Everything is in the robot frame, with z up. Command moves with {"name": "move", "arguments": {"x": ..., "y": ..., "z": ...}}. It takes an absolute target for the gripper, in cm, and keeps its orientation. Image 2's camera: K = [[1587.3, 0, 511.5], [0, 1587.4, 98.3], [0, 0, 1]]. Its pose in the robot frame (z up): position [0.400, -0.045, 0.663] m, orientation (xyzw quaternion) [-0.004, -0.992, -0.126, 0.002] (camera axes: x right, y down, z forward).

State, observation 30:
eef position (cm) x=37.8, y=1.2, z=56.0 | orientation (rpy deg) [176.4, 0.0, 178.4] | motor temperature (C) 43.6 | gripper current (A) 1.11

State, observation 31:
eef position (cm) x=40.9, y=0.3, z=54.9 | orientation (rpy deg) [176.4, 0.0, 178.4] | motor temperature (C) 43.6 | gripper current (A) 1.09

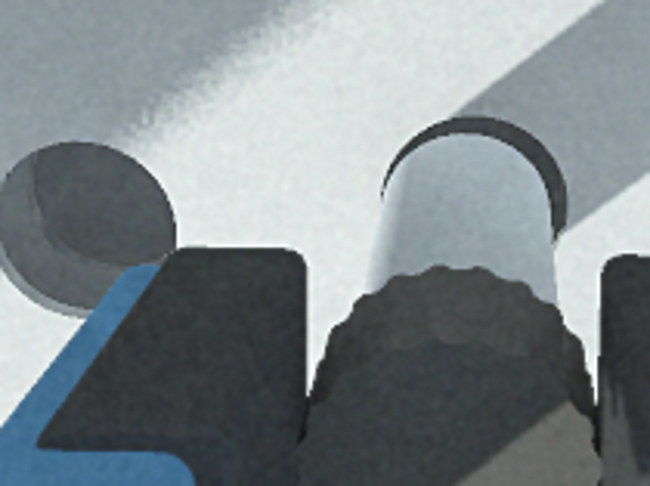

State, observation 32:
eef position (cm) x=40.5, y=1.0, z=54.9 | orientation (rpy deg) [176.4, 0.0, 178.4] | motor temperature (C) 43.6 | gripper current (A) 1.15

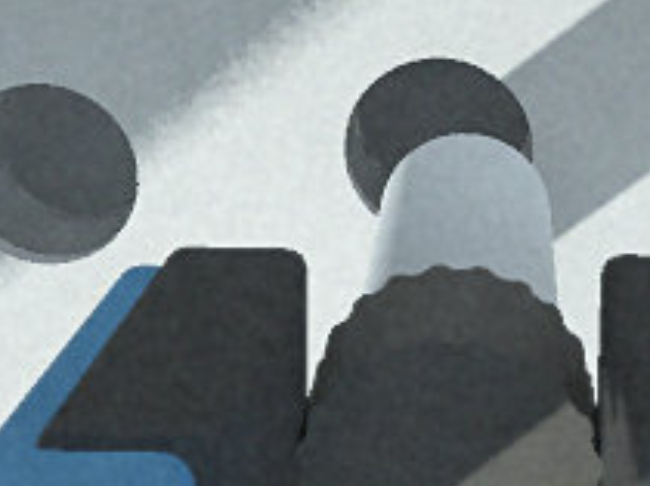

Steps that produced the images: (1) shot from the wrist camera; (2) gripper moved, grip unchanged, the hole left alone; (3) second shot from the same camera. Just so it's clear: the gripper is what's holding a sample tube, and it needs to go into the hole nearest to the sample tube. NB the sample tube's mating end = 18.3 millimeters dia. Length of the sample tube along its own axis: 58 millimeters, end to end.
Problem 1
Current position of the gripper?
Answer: x=40.5, y=1.0, z=54.9
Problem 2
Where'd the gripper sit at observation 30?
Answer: x=37.8, y=1.2, z=56.0
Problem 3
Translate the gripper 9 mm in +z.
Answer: {"name": "move", "arguments": {"x": 40.5, "y": 1.0, "z": 55.8}}
